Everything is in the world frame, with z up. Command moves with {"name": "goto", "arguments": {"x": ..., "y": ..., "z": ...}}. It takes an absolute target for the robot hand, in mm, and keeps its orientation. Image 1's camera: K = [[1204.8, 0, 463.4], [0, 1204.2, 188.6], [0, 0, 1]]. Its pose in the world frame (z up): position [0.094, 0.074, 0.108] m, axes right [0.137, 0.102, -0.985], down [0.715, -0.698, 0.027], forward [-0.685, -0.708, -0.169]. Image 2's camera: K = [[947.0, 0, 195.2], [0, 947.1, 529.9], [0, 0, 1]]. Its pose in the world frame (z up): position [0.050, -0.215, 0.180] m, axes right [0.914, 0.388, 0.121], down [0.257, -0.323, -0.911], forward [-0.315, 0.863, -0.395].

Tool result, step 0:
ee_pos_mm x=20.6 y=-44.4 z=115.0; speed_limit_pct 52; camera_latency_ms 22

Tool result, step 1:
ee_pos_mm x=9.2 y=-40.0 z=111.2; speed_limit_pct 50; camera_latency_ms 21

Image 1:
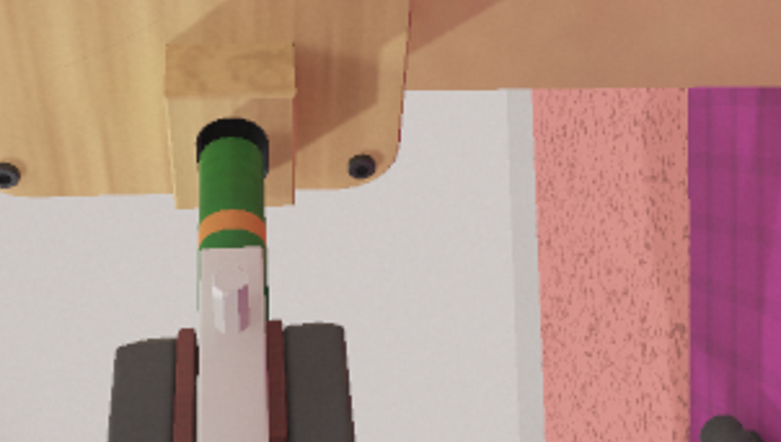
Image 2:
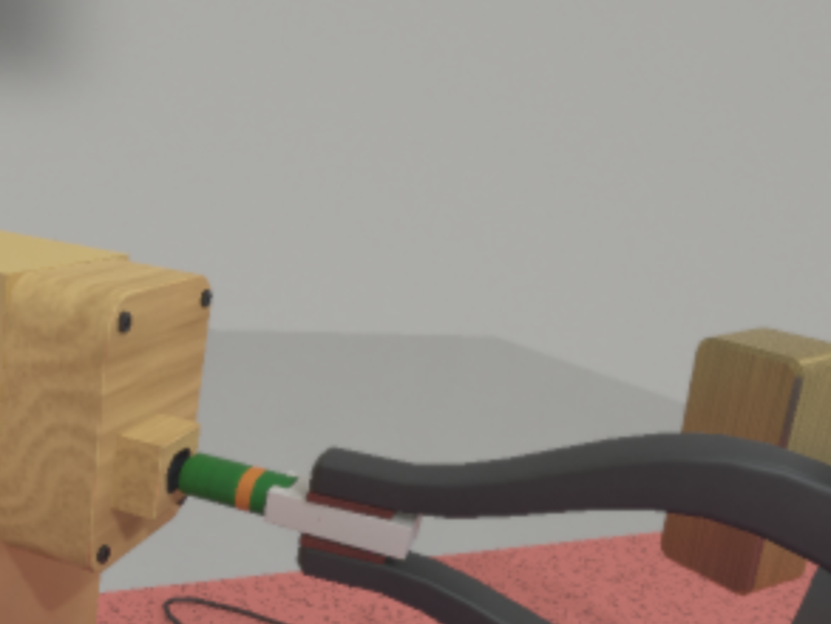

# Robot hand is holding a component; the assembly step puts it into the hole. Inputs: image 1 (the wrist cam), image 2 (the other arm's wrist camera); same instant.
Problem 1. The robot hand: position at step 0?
x=20.6 y=-44.4 z=115.0

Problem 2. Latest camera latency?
21 ms

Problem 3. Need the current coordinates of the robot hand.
x=9.2 y=-40.0 z=111.2
